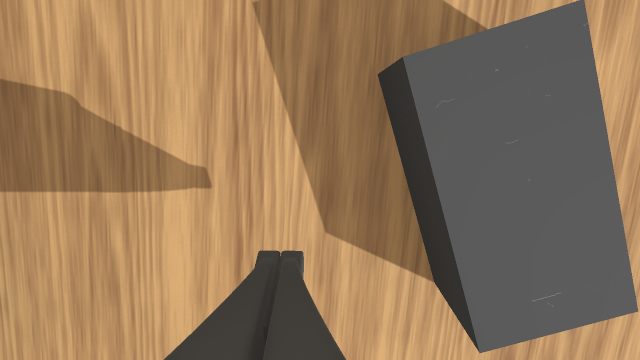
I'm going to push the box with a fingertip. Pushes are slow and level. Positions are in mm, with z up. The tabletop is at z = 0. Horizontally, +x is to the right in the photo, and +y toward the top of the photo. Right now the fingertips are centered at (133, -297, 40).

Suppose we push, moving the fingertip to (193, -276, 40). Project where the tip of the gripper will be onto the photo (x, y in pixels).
(476, 195)

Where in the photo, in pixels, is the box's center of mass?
(490, 176)

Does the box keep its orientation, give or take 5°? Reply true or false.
true

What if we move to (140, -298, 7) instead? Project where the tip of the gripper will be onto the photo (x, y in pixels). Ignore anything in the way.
(308, 231)
